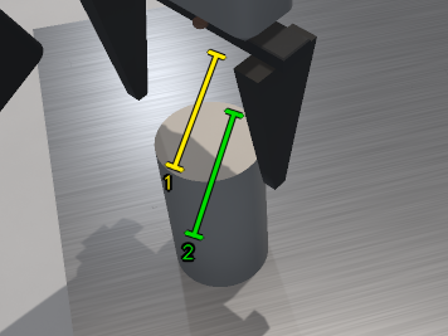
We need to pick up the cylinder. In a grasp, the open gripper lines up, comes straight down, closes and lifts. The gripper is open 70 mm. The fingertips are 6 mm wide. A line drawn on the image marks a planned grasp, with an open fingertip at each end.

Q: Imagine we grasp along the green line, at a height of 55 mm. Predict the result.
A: It's held firmly, and lifts cleanly.
